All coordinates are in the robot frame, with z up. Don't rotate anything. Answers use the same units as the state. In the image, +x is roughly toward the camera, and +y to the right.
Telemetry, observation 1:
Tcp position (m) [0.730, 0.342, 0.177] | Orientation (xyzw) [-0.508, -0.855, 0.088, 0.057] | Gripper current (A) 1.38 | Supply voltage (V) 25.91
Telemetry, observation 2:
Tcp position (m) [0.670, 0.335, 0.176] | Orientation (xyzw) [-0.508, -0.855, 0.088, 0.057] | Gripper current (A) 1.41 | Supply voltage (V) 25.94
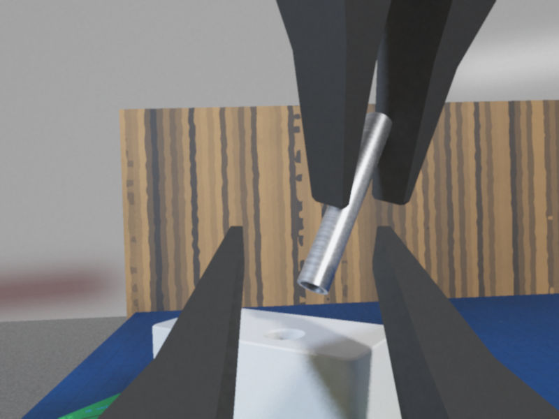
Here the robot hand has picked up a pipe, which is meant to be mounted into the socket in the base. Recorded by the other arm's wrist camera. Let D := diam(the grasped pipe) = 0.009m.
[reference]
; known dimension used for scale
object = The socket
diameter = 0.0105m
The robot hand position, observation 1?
[0.730, 0.342, 0.177]
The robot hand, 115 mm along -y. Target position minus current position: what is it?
[0.000, -0.115, 0.000]
